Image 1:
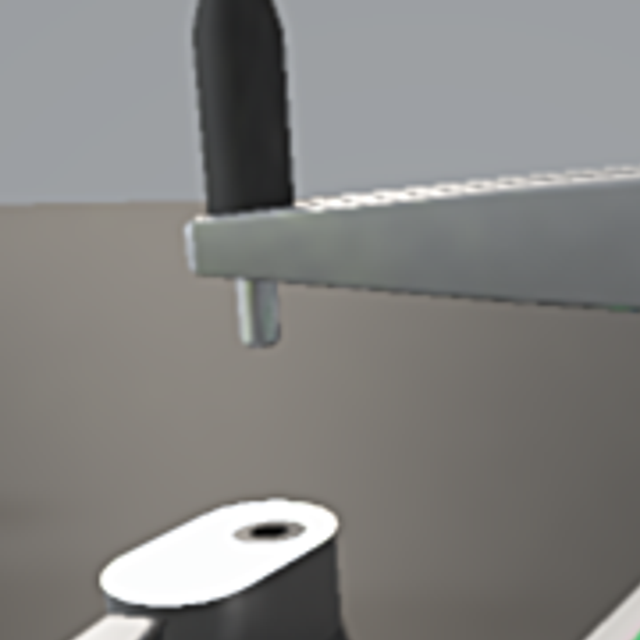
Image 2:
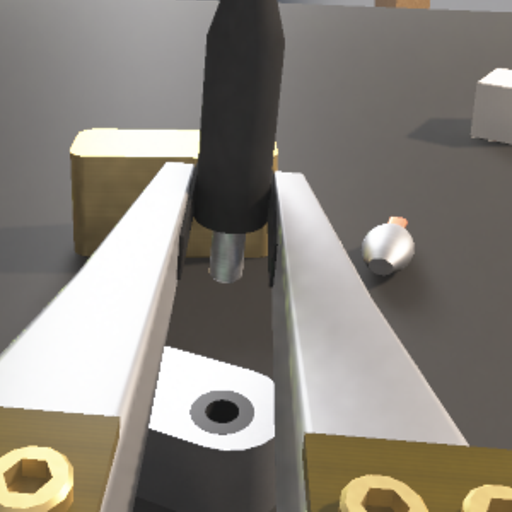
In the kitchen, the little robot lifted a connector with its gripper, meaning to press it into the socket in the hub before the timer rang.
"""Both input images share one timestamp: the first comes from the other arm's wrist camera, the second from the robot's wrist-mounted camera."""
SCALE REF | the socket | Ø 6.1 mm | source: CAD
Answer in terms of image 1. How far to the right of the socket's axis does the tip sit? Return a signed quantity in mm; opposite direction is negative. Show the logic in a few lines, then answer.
Tip at (261, 345), socket at (269, 531)
Gap along the axis ≈ 27.8 mm
Pushed straight in, it lands at (278, 532)
Its miss has a component of 8.9 px to the right
Scale that way ≈ 6.84 px/mm
Offset = 8.9 / 6.84 = 1.3 mm
Answer: 1.3
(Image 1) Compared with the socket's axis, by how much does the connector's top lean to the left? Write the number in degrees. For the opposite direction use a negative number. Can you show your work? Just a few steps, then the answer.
Tip at (261, 345)
30 mm back along its center line: (244, 117)
If it were straight, that would be at (240, 118)
The difference has a component of 3.8 px to the right
At about 7.7 px/mm, that's 3.8 / 7.7 = 0.5 mm
Its top leans asin(0.5 / 30) = 1° that way, so its tip points to the left
Answer: -1
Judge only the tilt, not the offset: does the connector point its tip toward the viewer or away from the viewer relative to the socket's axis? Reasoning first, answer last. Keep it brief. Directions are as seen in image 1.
If it were straight, the connector would be seen about 78° from end-on
It's seen about 81° from end-on
Its top leans 81 - 78 = 3° away from the viewer, so its tip points toward the viewer
Answer: Toward
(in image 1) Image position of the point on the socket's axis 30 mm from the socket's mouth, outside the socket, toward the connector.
(250, 330)
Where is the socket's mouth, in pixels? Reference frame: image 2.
(222, 411)
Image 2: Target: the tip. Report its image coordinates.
(225, 277)
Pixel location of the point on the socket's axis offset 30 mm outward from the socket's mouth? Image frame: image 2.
(226, 261)
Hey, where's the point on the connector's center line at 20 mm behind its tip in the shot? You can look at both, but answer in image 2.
(235, 165)
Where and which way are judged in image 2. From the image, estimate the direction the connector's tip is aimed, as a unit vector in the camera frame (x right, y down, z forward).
[-0.08, 0.95, 0.29]
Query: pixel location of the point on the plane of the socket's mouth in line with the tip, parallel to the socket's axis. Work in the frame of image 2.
(221, 416)
